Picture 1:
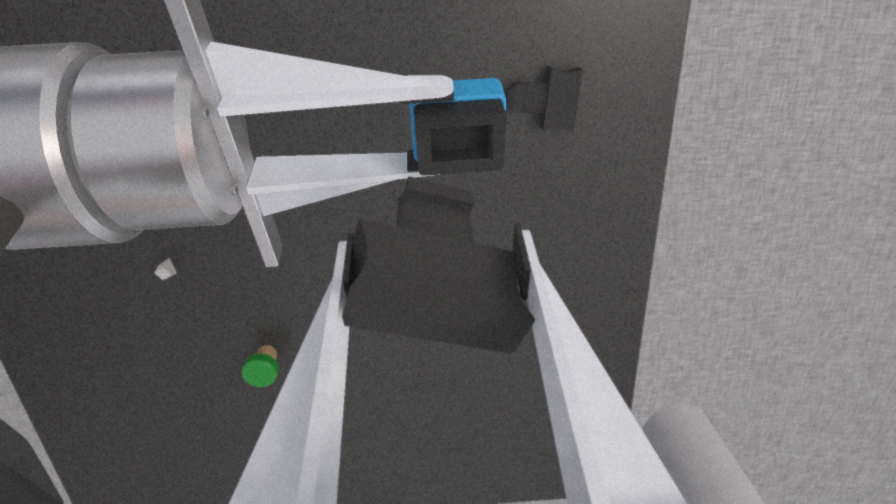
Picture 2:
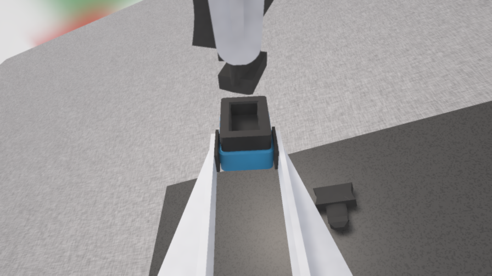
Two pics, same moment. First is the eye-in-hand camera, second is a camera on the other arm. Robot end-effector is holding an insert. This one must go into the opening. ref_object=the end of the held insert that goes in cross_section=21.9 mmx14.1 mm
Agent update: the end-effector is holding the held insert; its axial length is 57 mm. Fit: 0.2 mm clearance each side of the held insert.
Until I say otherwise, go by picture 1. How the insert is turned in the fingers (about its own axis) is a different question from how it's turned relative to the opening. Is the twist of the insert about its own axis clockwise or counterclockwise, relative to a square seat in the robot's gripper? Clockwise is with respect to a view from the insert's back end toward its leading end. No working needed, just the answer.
clockwise
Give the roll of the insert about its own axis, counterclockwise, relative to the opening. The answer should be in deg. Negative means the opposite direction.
-20
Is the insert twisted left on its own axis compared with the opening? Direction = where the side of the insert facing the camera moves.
no
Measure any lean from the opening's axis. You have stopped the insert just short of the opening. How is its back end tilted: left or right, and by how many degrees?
Left, 2°
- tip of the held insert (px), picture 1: (434, 190)
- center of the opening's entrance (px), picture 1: (461, 145)
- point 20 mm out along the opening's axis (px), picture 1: (466, 177)
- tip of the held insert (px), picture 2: (244, 86)
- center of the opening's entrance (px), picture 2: (244, 115)
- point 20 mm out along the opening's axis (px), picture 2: (242, 82)
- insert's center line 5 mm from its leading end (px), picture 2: (244, 77)
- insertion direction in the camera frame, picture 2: [0.04, 0.73, 0.68]
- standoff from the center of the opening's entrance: 25.1 mm
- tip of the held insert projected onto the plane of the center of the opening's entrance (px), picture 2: (246, 129)
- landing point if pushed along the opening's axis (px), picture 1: (430, 148)
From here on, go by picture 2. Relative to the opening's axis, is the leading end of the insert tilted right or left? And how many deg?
0°
